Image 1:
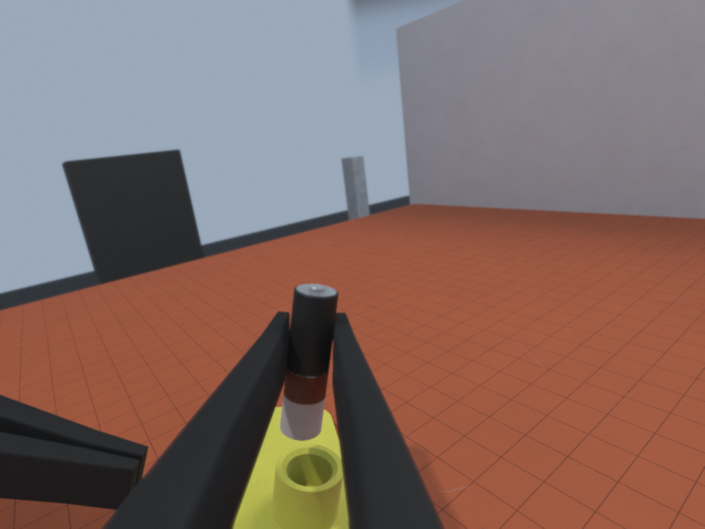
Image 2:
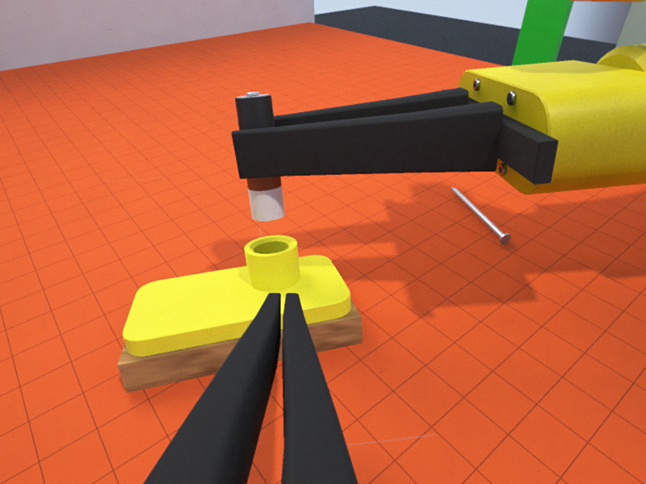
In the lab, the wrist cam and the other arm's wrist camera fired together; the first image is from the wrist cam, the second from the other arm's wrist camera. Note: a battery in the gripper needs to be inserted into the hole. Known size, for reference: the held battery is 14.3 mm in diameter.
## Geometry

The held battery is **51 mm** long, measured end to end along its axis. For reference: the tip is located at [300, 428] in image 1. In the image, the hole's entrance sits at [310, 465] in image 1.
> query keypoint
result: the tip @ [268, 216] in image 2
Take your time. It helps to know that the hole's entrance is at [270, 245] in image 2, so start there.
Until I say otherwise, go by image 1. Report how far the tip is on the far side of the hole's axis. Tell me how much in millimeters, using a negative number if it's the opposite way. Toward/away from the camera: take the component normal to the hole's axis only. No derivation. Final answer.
-1.4

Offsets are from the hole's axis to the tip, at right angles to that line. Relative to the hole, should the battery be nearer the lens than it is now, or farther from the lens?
Farther

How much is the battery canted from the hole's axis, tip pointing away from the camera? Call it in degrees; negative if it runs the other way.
0

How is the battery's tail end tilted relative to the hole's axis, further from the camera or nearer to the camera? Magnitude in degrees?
0°

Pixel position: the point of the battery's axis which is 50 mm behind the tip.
[316, 289]

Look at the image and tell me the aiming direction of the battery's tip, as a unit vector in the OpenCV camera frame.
[-0.13, 0.97, 0.22]

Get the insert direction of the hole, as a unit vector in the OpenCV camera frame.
[-0.13, 0.97, 0.22]

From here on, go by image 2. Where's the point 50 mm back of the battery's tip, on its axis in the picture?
[253, 95]

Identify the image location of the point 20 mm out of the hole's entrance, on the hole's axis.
[265, 203]

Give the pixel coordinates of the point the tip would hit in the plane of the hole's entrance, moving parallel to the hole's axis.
[273, 249]

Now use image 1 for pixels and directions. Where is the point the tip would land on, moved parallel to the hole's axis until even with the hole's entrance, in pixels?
[296, 467]

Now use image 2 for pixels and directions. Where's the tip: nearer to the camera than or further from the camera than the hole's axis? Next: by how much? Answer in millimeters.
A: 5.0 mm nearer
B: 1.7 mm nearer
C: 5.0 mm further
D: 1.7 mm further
A

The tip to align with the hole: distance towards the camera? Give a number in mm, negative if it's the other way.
-5.0
